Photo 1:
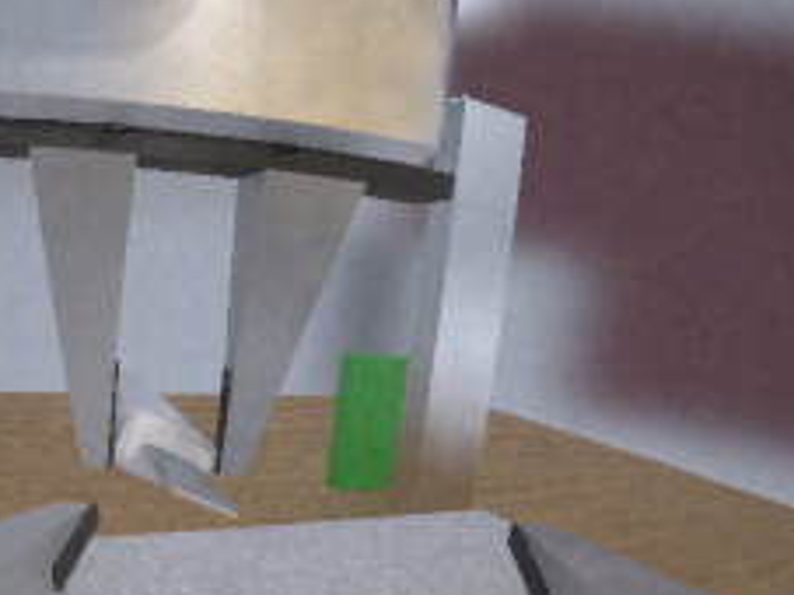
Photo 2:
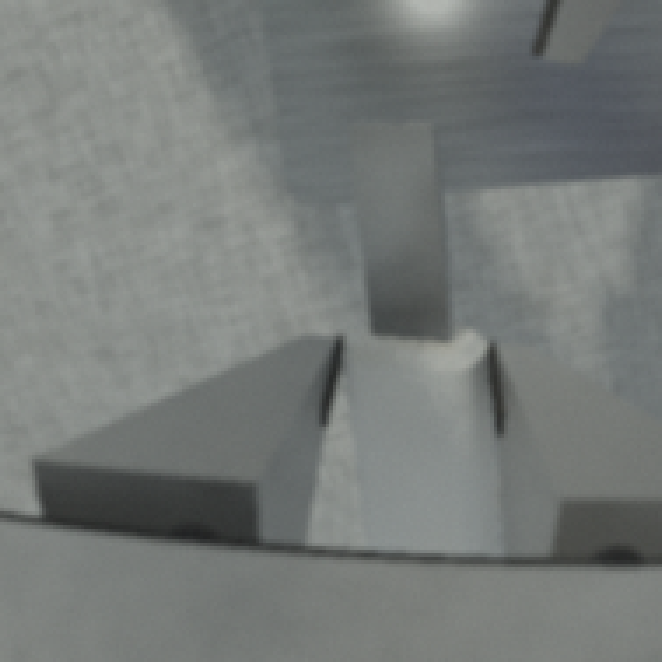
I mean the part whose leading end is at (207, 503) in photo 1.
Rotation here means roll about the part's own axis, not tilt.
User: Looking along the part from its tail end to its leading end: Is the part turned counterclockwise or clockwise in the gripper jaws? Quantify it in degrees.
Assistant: 21° counterclockwise

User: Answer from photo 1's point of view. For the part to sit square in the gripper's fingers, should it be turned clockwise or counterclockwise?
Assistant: Counterclockwise

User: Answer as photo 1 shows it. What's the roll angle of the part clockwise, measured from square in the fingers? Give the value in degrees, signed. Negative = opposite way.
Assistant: 21
